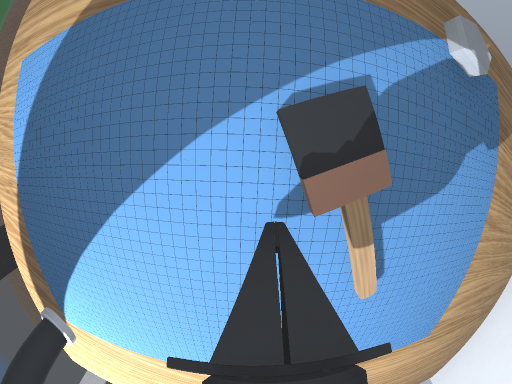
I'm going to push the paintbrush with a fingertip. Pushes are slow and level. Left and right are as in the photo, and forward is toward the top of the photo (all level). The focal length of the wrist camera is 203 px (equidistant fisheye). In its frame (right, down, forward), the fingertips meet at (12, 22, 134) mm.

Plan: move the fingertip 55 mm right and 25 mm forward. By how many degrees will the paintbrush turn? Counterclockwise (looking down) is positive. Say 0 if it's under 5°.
0

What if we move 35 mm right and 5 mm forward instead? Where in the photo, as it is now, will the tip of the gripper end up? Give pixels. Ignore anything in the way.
(324, 217)
